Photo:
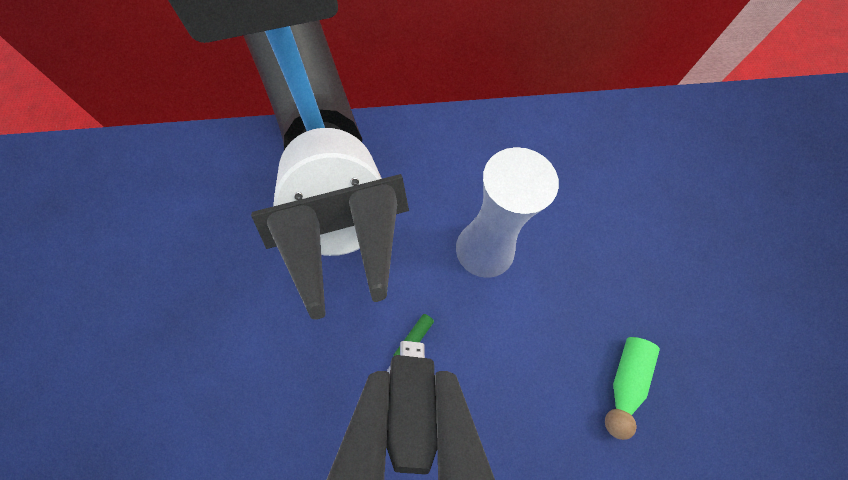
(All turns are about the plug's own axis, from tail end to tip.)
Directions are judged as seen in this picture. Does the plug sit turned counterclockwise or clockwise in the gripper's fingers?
clockwise

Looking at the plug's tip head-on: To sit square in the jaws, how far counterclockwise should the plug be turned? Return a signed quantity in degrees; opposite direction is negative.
-12
